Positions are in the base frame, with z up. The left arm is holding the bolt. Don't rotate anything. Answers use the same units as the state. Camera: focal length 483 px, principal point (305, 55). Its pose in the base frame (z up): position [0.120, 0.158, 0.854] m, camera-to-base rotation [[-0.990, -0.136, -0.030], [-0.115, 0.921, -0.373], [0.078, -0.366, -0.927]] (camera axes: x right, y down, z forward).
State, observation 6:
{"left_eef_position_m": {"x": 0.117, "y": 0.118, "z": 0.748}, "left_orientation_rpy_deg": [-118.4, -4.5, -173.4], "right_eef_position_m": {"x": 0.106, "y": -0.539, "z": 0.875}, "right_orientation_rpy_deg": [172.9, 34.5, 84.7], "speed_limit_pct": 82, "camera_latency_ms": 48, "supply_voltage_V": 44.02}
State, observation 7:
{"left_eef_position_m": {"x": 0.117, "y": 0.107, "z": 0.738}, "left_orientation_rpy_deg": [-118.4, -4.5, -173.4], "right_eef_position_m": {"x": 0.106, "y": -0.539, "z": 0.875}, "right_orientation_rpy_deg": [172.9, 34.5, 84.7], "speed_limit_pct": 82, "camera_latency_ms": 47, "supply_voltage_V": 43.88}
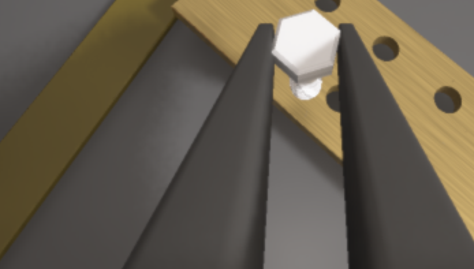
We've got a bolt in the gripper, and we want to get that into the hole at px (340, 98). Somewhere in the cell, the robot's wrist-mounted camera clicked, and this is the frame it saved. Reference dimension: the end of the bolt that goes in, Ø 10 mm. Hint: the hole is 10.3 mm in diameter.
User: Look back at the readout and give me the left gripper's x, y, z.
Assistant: {"x": 0.117, "y": 0.107, "z": 0.738}
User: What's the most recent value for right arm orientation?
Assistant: [172.9, 34.5, 84.7]
